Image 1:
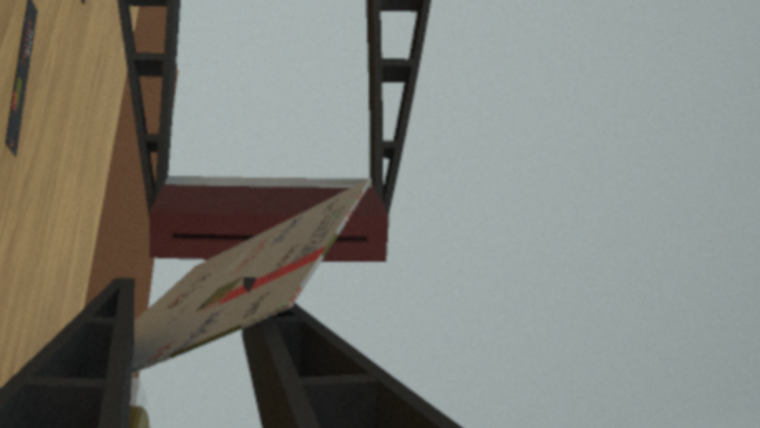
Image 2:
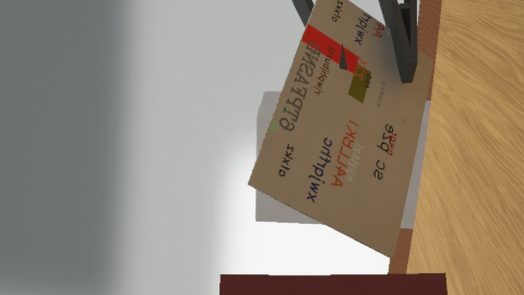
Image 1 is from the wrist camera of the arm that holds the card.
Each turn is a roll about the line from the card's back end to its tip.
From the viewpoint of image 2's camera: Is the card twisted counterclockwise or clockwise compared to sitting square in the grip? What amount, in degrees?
32° clockwise
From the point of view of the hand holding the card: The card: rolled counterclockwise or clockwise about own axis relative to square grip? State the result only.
counterclockwise
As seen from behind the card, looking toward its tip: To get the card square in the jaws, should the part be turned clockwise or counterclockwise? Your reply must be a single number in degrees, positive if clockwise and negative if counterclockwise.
32
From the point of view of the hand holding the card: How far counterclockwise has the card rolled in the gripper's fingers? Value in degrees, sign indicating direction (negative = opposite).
32
